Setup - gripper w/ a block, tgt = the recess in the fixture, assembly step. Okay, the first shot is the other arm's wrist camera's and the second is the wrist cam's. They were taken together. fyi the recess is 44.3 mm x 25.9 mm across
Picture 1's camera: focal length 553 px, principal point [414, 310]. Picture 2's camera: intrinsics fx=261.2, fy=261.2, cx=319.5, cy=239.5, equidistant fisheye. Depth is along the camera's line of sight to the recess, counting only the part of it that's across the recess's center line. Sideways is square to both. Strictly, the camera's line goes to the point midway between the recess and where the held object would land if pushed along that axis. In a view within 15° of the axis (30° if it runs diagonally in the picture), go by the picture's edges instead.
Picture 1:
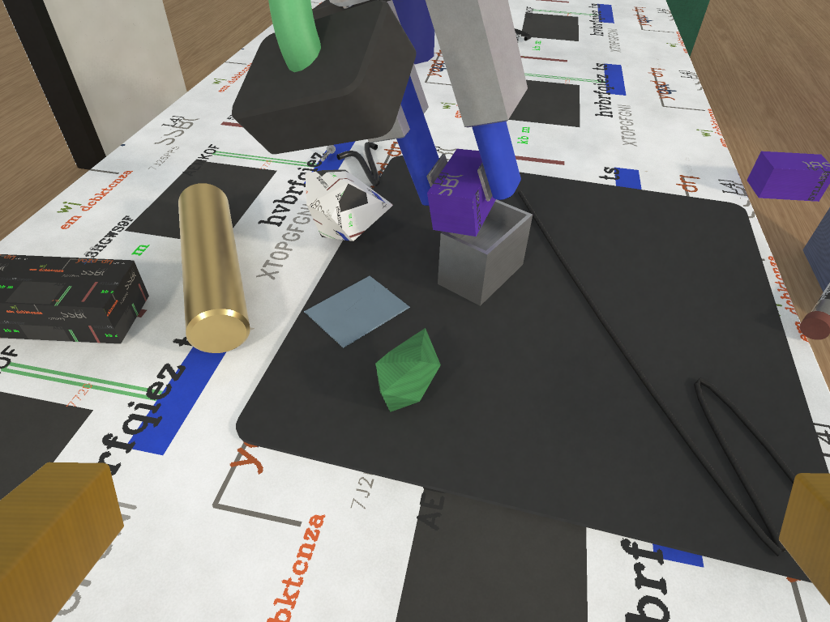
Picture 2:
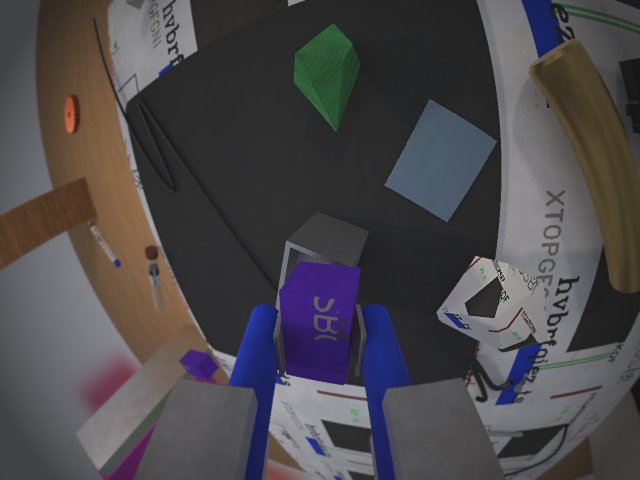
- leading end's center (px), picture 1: [467, 209]
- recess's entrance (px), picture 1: [487, 223]
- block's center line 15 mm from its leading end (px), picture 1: [465, 187]
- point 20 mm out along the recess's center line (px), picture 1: [491, 193]
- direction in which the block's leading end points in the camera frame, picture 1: [0.15, 0.68, 0.72]
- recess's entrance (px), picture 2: [307, 294]
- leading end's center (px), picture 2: [328, 308]
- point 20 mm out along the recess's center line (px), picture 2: [289, 321]
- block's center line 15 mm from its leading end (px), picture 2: [320, 328]
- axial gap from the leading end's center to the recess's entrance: 6.0 mm
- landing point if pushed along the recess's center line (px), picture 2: [332, 299]
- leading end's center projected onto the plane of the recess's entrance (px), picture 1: [467, 218]
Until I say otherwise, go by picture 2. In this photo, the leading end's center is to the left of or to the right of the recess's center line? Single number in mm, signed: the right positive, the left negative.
11.3
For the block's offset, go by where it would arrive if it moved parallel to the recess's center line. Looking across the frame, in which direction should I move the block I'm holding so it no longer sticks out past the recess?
To the left.
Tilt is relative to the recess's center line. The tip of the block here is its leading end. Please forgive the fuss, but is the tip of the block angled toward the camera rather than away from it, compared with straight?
No
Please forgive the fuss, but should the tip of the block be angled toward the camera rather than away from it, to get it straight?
Yes
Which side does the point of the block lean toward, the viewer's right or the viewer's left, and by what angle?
The viewer's left, 5°
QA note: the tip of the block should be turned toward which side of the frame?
Right
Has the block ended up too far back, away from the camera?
No
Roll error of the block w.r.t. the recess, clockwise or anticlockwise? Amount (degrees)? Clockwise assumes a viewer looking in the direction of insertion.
14° anticlockwise
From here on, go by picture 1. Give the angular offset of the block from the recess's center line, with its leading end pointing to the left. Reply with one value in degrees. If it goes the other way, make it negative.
-9
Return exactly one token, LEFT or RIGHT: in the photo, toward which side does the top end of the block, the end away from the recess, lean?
LEFT
